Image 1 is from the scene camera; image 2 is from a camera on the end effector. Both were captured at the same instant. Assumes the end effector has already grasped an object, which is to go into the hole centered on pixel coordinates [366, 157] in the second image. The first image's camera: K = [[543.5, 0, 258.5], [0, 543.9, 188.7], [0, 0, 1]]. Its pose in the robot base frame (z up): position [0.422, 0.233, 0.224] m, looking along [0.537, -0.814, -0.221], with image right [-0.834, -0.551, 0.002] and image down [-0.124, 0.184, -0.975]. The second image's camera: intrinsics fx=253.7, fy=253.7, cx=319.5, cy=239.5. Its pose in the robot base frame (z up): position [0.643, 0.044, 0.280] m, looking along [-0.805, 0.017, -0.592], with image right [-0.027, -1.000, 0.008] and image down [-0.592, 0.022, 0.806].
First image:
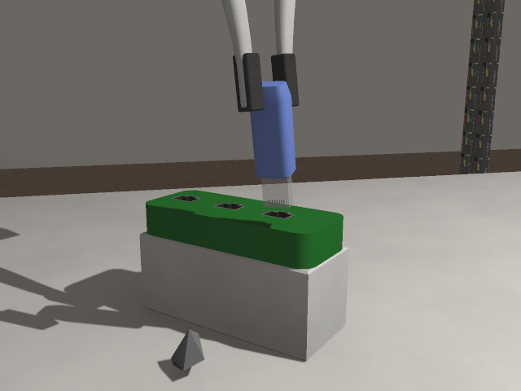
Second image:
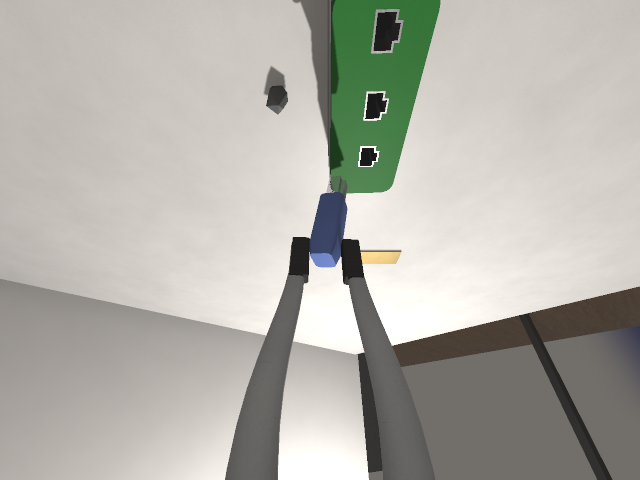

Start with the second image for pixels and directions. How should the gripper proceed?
Tilt the object's tail end 10° right, pivoting on its leading end. Roll it 15° clockwise, as seen from its tail end. Move the object 18.6 mm right and 7.6 mm towards the camera. Then slide it straight in.
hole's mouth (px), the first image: (277, 214)
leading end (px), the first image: (278, 205)
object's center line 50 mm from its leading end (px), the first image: (269, 91)
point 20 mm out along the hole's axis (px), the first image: (278, 173)
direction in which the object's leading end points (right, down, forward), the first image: [0.08, 0.93, 0.37]
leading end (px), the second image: (337, 183)
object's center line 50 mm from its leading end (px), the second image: (324, 254)
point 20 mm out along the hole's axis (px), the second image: (371, 180)
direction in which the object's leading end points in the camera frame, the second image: [0.17, -0.80, 0.57]
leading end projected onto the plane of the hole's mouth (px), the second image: (336, 172)
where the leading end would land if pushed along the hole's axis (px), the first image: (278, 227)
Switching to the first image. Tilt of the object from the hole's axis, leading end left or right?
right
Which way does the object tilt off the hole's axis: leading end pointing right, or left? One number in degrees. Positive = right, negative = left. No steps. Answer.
+5
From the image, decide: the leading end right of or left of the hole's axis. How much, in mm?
right, 0.4 mm
